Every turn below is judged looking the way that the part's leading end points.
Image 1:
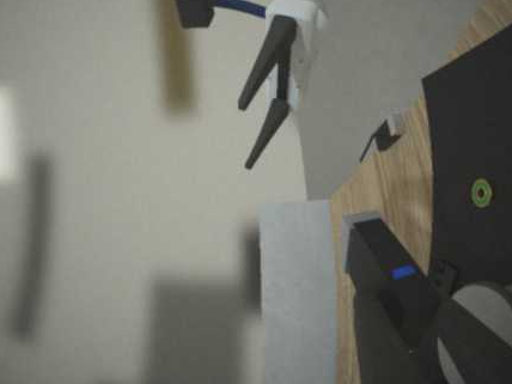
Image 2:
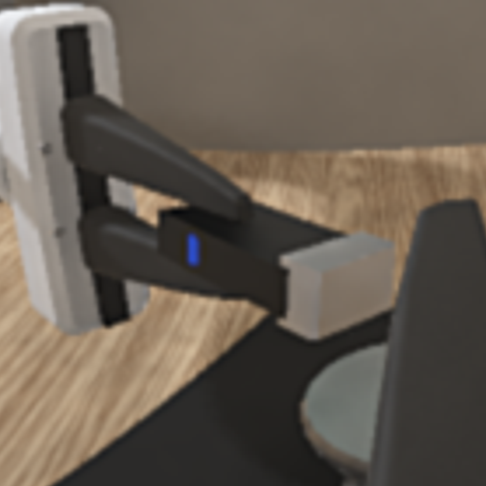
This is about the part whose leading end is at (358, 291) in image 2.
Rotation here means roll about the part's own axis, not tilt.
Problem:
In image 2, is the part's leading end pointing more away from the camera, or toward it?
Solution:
toward
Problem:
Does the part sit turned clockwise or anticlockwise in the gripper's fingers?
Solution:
anticlockwise
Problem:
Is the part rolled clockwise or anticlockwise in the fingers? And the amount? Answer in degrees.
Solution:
8° anticlockwise
